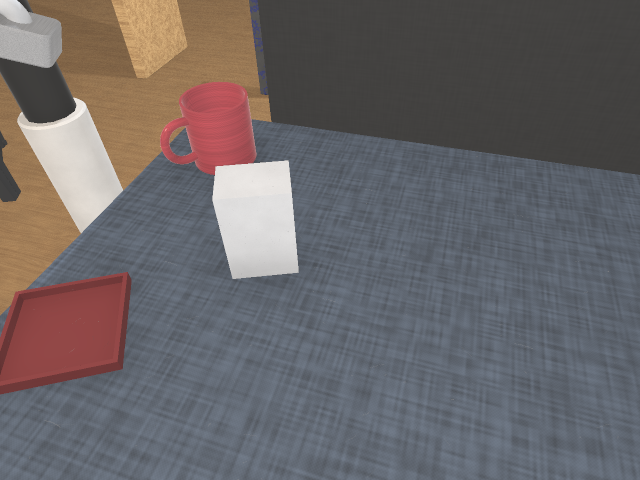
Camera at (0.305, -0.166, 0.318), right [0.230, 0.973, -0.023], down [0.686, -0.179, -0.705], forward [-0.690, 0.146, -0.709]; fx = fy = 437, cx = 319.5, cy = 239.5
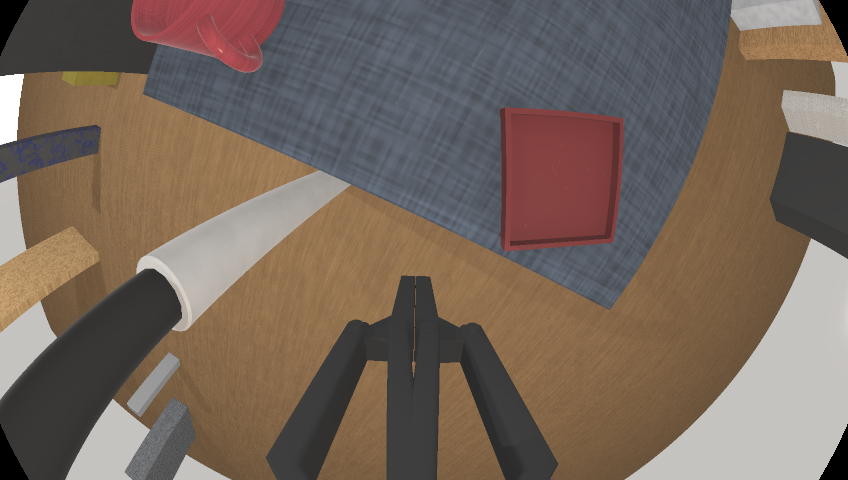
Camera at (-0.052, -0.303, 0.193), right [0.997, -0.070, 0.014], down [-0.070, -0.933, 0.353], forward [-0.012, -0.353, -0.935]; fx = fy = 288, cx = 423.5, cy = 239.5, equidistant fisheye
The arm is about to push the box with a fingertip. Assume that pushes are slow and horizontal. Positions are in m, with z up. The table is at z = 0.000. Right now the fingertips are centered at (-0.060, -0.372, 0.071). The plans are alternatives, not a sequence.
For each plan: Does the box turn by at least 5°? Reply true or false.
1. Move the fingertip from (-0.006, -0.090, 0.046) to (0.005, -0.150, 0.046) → false
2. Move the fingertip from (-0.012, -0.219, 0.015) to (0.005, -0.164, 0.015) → false
